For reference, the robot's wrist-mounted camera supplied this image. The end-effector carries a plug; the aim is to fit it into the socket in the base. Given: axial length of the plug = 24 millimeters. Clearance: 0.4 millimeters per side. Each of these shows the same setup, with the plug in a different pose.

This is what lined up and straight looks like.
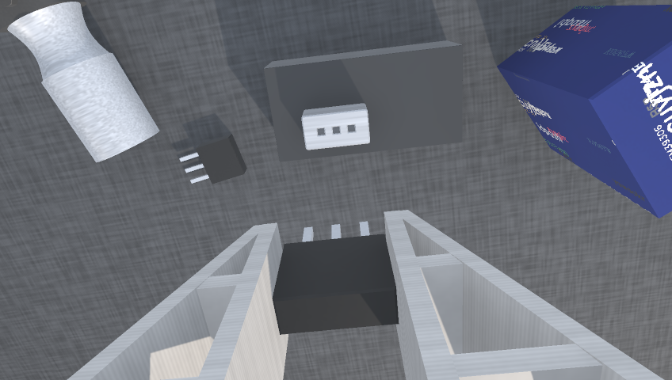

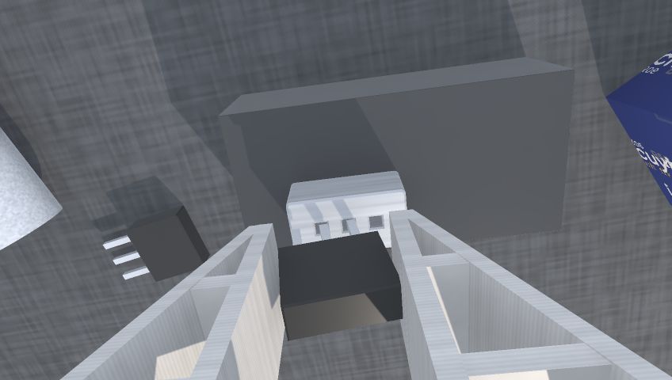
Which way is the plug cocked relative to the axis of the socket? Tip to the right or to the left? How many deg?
Left, 8°

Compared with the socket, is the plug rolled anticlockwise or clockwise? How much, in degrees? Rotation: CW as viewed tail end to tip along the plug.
Clockwise, 1°

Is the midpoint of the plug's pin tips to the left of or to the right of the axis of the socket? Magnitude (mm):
Left, 4.6 mm

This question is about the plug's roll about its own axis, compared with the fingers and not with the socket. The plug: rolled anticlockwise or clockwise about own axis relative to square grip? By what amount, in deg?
0°

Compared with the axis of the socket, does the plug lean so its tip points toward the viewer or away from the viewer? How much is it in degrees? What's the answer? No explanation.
Toward, 1°
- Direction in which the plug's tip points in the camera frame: [-0.15, -0.40, 0.90]

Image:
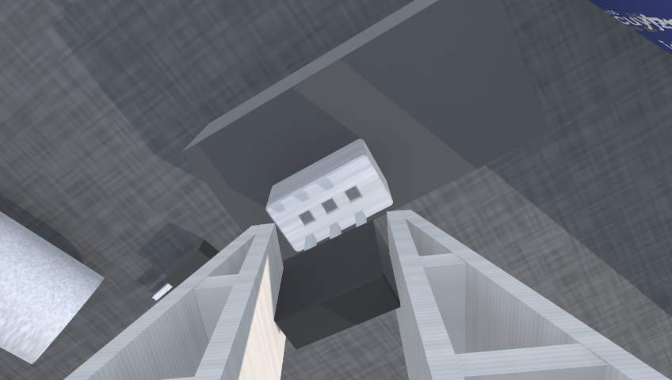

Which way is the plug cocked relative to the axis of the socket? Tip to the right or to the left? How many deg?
0°

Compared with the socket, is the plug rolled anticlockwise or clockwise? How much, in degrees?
Clockwise, 2°

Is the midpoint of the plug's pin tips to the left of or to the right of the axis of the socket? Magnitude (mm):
Right, 1.1 mm

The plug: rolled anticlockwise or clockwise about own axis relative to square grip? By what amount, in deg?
Anticlockwise, 21°

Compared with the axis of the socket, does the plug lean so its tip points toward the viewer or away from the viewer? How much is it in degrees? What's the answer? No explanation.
0°
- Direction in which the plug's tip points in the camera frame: [-0.01, -0.41, 0.91]

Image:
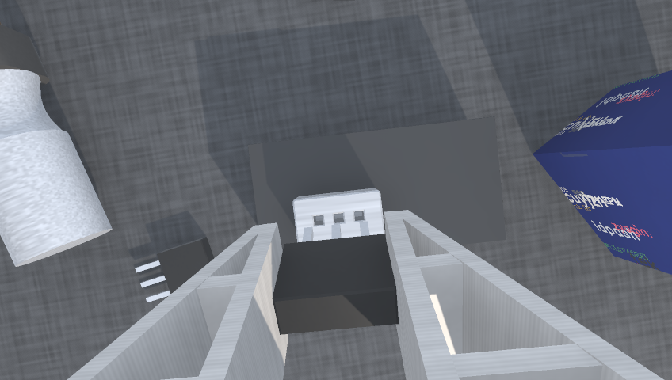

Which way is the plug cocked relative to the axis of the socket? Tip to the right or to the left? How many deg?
0°

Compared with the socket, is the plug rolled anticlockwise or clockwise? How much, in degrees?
0°

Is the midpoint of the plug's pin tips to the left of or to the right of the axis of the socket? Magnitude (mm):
Left, 0.5 mm

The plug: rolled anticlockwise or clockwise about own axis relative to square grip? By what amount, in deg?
0°

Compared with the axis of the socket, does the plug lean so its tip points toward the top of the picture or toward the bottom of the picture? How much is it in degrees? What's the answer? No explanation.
Up, 20°
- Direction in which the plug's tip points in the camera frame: [0.00, -0.39, 0.92]

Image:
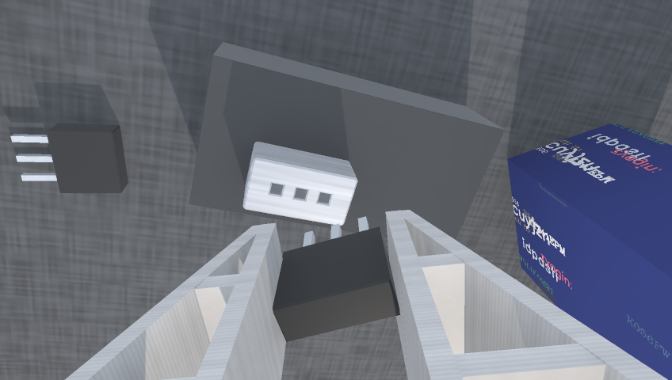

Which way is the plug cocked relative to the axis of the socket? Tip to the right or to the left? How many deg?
Right, 8°

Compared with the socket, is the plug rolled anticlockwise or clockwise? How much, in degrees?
Anticlockwise, 32°

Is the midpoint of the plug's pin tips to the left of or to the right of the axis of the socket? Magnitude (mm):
Right, 5.3 mm

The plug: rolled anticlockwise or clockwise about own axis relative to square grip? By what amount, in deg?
Anticlockwise, 10°

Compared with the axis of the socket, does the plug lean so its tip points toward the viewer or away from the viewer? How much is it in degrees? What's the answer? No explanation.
Away, 4°
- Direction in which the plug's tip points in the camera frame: [0.00, -0.39, 0.92]
